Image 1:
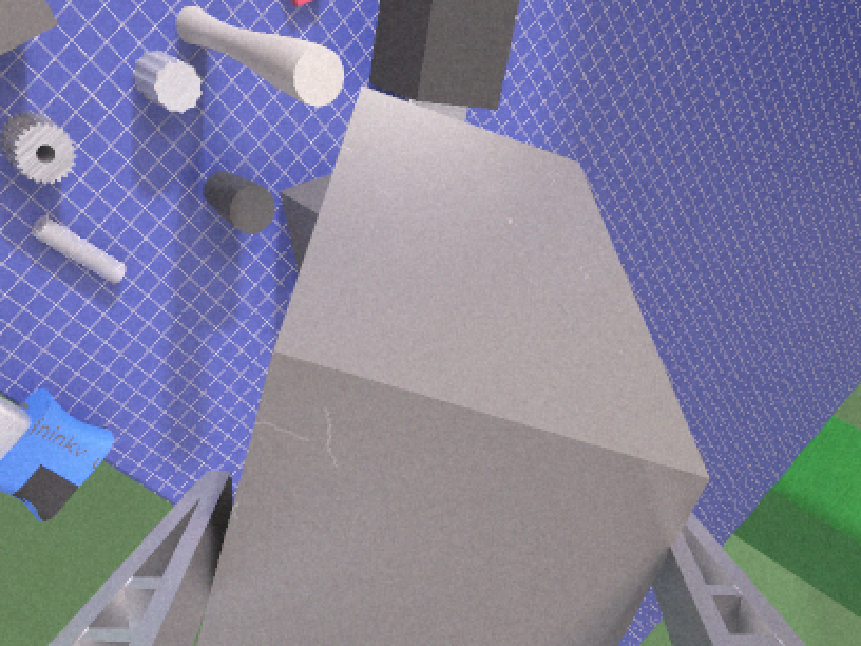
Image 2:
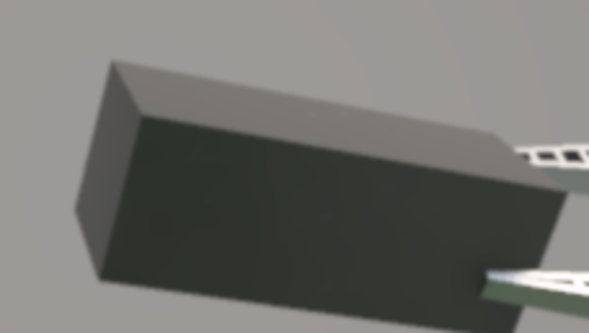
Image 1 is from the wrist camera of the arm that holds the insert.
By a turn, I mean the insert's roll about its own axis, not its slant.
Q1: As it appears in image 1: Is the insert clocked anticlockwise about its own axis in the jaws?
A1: no
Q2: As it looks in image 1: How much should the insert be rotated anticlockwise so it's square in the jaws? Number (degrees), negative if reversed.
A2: +17
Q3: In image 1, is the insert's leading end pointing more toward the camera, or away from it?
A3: away
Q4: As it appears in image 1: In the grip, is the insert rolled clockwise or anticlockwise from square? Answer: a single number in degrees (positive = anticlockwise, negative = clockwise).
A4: -17
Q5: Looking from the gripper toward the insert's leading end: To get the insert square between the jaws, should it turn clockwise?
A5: no
